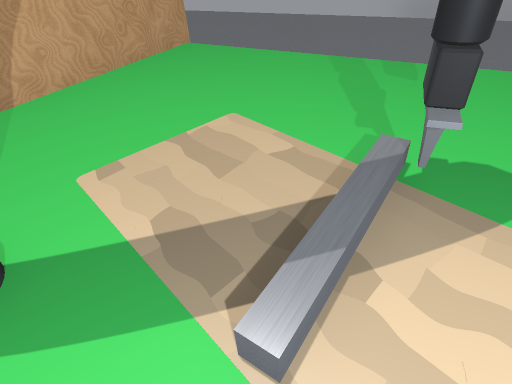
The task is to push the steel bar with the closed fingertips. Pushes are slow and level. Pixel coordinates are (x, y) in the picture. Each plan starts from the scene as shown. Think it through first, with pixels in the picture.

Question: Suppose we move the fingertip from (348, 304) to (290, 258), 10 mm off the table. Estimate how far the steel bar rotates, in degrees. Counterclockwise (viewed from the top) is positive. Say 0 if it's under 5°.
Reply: Center of mass: (346, 220)
Looking along the push, its line passes 63 mm left of the center of mass.
Pushing on the left turns it clockwise.
Answer: -17

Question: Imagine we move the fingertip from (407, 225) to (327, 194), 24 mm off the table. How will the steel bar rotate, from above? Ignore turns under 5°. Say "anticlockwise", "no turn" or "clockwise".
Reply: Center of mass: (346, 220)
Looking along the push, its line passes 13 mm right of the center of mass.
Pushing on the right turns it counterclockwise.
Answer: anticlockwise
